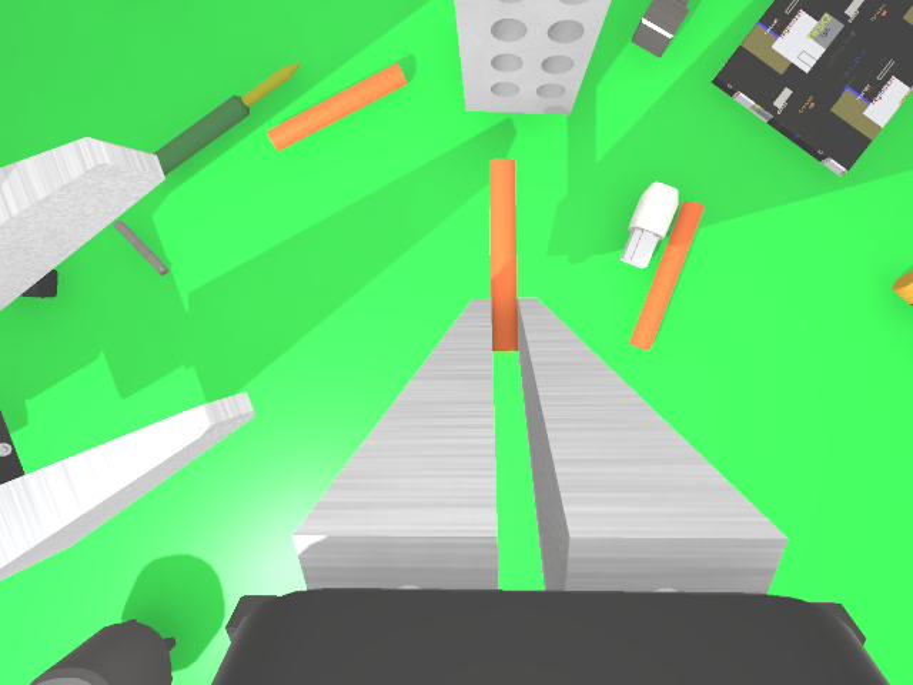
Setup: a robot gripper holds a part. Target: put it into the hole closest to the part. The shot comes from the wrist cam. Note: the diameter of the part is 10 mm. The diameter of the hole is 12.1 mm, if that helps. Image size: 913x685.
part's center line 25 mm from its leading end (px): [503, 229]
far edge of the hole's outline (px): [506, 72]
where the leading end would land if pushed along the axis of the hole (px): [508, 67]
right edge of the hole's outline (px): [522, 63]
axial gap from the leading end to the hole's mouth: 35.9 mm

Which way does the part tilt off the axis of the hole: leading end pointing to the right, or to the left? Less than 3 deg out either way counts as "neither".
left
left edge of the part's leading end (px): [489, 163]
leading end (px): [502, 162]

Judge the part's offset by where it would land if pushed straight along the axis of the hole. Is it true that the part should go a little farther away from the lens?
No

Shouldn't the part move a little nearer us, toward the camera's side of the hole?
Yes
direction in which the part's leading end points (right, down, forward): [-0.02, -1.00, -0.02]
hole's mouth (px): [506, 63]
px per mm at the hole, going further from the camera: 1.6
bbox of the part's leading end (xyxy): [489, 158, 515, 167]
